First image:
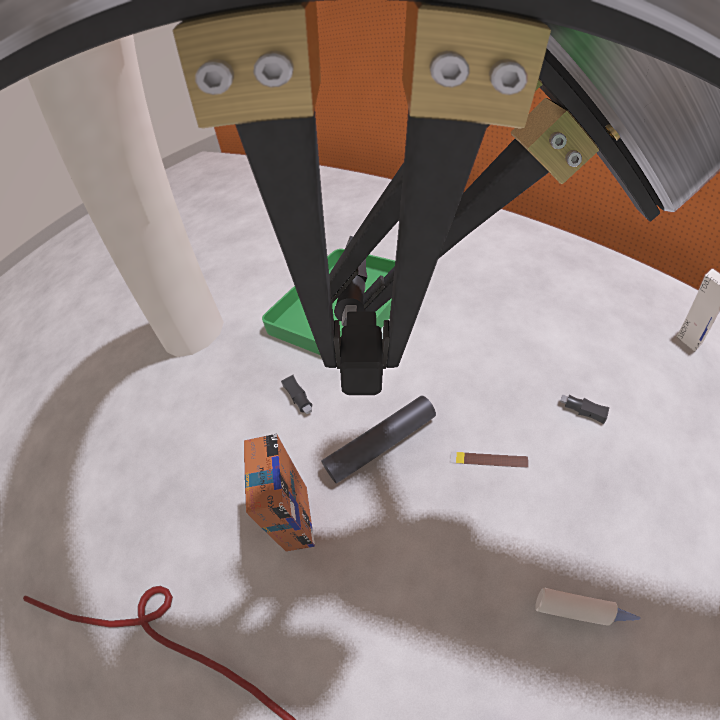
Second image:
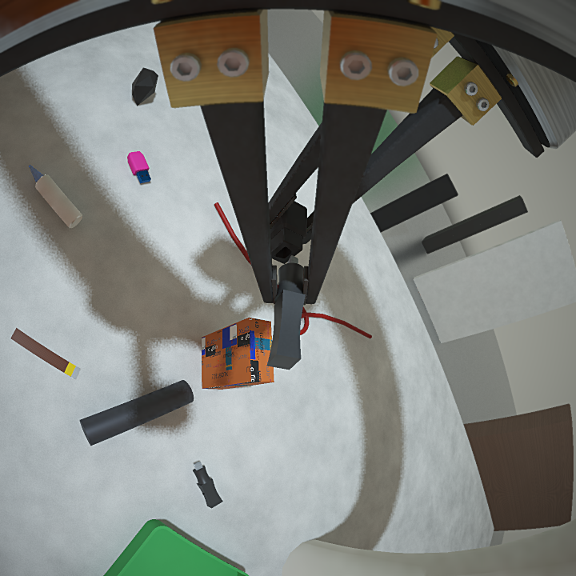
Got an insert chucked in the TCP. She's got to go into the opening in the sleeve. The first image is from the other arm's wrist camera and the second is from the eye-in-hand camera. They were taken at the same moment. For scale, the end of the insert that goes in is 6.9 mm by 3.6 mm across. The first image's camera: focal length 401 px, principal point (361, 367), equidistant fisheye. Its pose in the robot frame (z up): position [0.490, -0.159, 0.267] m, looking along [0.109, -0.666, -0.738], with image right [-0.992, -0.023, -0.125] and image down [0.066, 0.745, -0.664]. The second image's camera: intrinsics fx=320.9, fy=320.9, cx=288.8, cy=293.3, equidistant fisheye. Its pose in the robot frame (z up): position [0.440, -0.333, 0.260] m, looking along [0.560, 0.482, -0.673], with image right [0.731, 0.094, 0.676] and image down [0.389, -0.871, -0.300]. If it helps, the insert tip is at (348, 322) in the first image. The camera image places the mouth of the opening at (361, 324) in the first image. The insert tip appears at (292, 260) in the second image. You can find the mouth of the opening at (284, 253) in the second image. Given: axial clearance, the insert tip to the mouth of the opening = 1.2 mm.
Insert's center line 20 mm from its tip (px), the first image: (351, 285)
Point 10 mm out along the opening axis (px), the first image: (361, 304)
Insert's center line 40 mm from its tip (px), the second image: (284, 354)
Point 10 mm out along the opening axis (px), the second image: (282, 274)
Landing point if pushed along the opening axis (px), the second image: (292, 257)
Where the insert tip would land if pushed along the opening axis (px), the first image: (348, 325)

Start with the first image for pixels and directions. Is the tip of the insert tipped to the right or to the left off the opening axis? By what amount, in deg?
Left, 2°

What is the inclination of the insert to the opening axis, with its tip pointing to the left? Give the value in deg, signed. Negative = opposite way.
2

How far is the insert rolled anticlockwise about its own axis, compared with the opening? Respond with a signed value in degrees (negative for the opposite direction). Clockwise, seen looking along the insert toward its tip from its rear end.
19

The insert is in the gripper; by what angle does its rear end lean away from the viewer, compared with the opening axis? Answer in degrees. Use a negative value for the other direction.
0
